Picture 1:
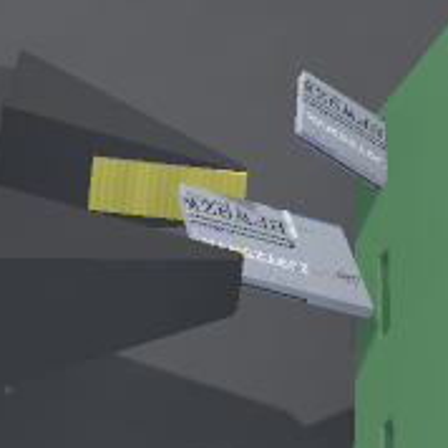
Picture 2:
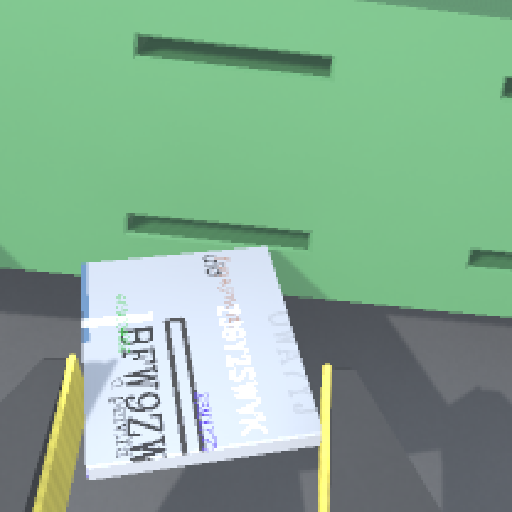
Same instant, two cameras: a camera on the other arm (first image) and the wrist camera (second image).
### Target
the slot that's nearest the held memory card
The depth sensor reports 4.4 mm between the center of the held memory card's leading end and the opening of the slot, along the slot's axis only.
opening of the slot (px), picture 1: (383, 291)
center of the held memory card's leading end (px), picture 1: (355, 271)
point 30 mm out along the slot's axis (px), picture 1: (239, 202)
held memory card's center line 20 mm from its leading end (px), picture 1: (253, 244)
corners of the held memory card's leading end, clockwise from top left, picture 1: (341, 225), (375, 309), (369, 319), (336, 235)
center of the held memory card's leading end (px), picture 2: (176, 259)
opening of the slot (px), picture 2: (218, 233)
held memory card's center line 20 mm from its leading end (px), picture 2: (194, 371)
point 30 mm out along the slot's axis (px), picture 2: (189, 365)
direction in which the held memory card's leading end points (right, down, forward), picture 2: [-0.25, -0.51, 0.82]
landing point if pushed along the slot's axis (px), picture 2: (181, 244)
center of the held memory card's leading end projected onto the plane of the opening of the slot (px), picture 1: (376, 283)
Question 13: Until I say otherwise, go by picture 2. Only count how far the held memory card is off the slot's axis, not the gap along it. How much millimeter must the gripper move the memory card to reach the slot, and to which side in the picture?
5 mm to the right
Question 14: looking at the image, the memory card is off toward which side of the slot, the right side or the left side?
the left side
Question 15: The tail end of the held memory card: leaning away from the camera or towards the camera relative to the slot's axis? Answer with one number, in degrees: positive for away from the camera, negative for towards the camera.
7
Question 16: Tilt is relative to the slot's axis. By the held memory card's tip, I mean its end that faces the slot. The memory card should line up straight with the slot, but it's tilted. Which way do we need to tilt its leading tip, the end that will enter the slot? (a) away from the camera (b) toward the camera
a
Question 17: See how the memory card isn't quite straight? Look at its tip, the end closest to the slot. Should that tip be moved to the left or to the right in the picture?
Right
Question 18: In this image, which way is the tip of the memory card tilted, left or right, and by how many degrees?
Left, 16 degrees
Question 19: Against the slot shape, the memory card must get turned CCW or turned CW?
CW
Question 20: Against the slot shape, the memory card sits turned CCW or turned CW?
CCW
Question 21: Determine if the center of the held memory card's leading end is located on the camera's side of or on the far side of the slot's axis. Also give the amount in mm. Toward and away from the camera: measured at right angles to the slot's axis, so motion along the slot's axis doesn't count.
far side, 3 mm
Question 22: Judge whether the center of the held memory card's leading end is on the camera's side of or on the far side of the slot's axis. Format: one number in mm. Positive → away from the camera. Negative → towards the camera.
3
